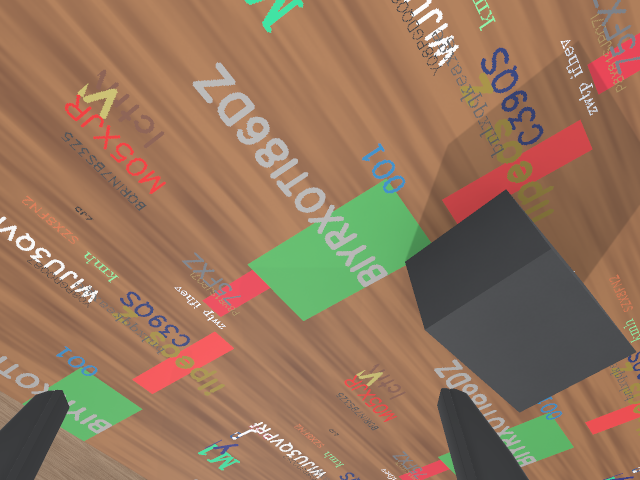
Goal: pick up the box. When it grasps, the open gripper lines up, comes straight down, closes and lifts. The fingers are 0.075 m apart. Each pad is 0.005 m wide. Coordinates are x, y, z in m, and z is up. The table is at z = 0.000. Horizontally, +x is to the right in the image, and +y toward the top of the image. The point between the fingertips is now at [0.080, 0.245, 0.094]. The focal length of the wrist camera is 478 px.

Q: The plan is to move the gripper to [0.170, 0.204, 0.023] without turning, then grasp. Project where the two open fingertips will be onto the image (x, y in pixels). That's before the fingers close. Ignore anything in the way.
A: [420, 309] and [617, 309]

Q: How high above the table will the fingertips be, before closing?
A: 0.023 m

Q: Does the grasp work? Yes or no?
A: Yes
